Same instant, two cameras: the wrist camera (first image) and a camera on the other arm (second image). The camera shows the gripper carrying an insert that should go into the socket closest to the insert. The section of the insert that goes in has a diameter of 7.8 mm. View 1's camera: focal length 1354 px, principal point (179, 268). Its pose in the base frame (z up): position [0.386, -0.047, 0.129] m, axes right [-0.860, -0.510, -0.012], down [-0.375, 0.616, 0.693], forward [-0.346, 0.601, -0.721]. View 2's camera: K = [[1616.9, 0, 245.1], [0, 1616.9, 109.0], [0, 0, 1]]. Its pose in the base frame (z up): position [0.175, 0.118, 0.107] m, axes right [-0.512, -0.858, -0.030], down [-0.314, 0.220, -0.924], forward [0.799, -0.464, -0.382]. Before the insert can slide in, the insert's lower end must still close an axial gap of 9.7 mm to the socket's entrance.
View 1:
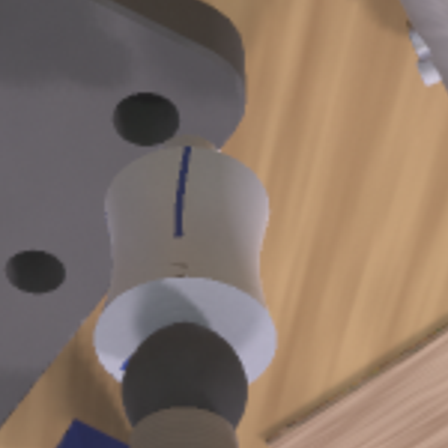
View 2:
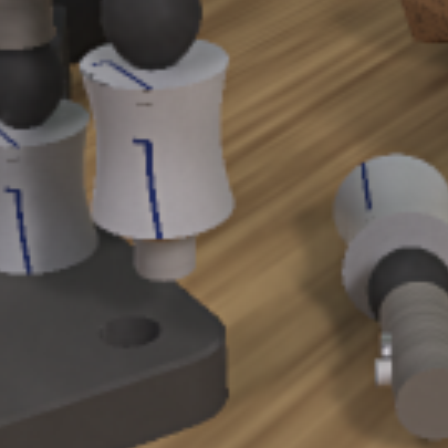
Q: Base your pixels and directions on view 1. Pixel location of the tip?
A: (187, 160)

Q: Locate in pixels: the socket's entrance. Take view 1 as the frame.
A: (146, 119)

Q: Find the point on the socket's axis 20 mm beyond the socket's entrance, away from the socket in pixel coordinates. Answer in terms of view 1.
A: (140, 233)

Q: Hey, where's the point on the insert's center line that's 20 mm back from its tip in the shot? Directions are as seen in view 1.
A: (185, 285)

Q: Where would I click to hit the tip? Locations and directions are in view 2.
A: (165, 267)

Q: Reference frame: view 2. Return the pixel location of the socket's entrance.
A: (129, 331)

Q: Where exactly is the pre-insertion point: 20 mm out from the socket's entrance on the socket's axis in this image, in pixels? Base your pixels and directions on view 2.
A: (120, 191)

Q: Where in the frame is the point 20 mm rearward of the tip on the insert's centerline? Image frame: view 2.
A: (157, 121)

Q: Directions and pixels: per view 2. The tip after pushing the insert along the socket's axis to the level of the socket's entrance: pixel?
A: (169, 333)

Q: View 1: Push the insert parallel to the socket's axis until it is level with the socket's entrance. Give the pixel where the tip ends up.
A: (188, 108)

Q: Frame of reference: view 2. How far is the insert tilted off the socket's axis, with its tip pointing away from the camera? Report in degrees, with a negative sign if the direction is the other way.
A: 0

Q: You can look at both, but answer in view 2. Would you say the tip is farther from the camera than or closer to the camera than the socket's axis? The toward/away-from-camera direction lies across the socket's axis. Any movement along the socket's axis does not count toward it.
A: Closer

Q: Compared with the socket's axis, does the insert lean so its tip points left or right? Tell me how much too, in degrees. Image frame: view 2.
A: 0 deg

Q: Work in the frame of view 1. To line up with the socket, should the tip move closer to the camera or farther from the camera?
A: Farther
